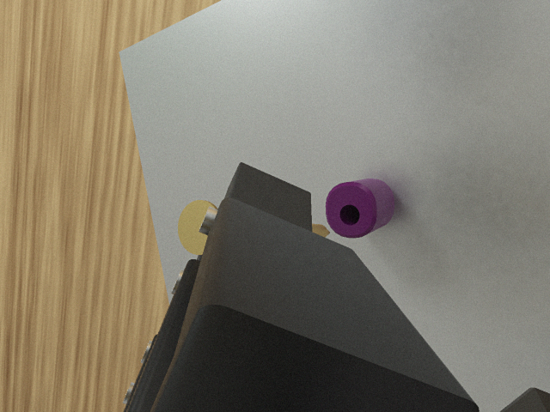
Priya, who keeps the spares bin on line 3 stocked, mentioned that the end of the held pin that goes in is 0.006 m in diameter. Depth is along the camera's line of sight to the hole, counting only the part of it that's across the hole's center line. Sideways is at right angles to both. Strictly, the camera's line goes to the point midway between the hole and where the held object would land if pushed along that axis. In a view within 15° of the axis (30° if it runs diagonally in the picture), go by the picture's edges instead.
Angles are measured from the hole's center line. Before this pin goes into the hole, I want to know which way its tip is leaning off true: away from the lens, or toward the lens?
Away from the lens
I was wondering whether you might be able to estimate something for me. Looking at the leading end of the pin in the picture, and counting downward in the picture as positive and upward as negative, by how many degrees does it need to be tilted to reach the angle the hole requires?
-9°
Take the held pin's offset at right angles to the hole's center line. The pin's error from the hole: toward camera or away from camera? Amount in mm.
Away from camera, 2.9 mm.
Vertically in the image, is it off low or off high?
Low
